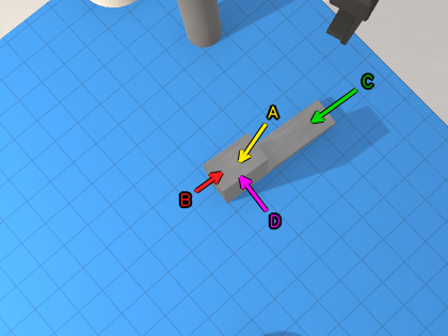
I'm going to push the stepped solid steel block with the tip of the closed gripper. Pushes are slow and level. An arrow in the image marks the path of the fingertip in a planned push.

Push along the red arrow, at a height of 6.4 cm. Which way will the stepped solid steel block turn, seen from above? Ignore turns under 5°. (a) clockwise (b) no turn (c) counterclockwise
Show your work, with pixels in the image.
The push goes from [196, 190] to [220, 173].
In the image, it goes mostly right.
The center of mass is at [248, 163]. Projected to the push's height, it's at [247, 155].
The push's line passes through the center of mass.
Pushing right, through the center of mass, slides it with almost no turn.
Answer: b
